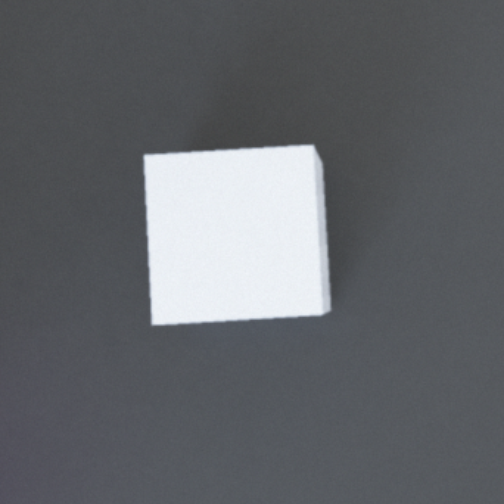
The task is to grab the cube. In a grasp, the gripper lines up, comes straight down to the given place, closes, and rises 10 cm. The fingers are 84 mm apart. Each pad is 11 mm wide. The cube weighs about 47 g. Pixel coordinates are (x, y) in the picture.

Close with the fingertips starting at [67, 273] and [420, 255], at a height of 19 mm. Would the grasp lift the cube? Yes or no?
Yes
